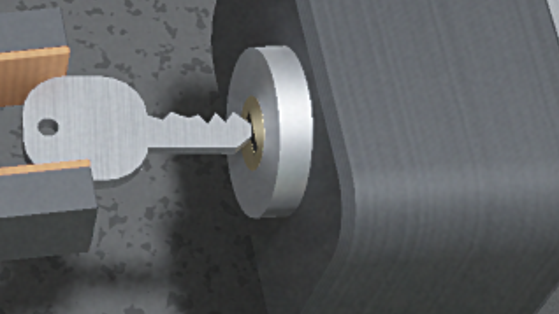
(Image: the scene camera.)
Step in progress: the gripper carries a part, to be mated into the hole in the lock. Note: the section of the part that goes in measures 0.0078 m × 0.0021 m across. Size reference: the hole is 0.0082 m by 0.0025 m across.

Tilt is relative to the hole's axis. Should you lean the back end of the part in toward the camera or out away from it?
toward
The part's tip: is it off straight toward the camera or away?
Toward, by 7°.
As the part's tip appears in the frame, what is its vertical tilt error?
Tip tilted down
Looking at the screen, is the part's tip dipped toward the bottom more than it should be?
Yes
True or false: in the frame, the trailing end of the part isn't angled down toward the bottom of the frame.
True
